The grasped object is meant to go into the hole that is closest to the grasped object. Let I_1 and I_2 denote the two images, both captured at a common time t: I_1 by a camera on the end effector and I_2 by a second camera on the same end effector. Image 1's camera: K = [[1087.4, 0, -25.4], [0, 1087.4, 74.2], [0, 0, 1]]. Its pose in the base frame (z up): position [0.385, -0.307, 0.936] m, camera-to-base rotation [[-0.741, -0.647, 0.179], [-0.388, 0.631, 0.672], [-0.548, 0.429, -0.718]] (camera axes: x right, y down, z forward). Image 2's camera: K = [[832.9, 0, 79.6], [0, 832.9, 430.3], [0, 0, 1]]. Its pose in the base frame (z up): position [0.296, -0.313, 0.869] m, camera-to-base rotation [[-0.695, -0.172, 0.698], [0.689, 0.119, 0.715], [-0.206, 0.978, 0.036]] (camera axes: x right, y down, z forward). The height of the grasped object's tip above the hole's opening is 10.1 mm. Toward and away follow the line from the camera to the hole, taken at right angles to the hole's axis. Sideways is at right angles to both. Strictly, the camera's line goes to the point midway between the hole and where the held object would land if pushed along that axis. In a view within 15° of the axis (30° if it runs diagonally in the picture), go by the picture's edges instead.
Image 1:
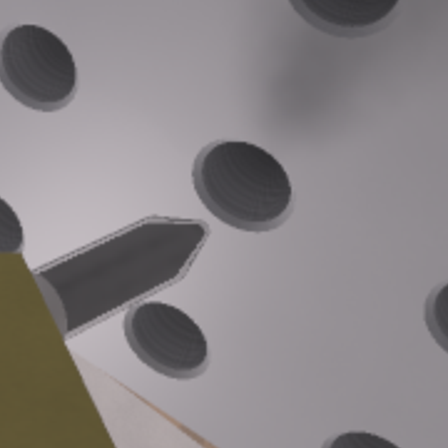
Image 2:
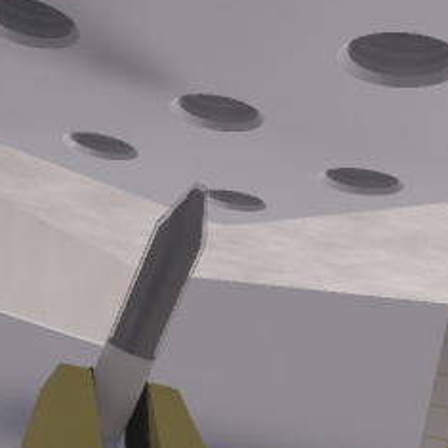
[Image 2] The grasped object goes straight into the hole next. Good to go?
Not yet. Tilt the grasped object's rear end 12° to the right and 15° toward the viewer, pivoting on its tip. Then slide it straight in.
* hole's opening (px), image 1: (242, 185)
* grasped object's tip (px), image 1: (203, 228)
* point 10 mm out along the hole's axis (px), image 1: (211, 227)
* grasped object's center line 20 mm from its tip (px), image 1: (84, 287)
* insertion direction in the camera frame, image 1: [0.55, -0.43, 0.72]
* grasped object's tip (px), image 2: (202, 184)
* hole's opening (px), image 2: (216, 113)
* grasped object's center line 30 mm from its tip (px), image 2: (123, 368)
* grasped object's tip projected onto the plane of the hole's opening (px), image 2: (216, 116)
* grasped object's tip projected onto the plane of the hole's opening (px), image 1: (234, 186)
